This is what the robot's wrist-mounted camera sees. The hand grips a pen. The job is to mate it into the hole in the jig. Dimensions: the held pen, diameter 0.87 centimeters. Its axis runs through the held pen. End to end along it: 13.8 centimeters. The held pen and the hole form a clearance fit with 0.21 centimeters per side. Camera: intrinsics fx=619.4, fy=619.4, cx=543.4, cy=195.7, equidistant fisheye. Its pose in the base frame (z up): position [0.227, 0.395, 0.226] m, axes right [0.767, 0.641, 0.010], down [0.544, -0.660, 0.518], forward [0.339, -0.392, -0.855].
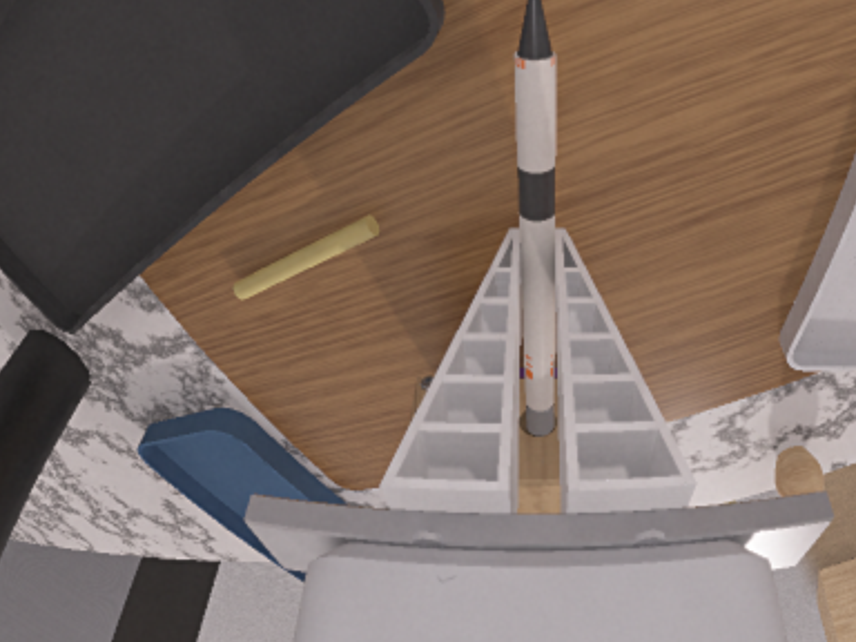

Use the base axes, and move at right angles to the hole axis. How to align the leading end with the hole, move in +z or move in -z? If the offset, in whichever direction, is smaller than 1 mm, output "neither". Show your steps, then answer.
Move right ≈ -0.7 mm, along [0.77, 0.64, 0.00]
Move away from the camera ≈ 5.1 mm, along [0.00, 0.00, -1.00]
z: -0.7 × 0.0 + 5.1 × -1.0 = -5.1 mm
Final answer: -z
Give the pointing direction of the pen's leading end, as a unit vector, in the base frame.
[0.65, -0.76, 0.00]
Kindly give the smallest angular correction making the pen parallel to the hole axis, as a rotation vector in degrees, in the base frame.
[0, 0, 0]
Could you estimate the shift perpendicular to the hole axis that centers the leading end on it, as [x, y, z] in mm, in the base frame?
[-0.6, -0.5, -5.1]
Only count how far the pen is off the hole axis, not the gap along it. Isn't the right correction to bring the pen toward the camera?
No
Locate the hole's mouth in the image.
[538, 421]
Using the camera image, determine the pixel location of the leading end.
[540, 427]
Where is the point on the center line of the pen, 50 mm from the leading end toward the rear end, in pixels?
[538, 314]
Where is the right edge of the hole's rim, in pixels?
[557, 421]
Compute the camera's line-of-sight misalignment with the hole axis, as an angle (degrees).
38°
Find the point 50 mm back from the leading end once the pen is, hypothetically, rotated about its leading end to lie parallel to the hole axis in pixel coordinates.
[539, 314]
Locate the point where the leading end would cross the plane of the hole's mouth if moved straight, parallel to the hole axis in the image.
[540, 433]
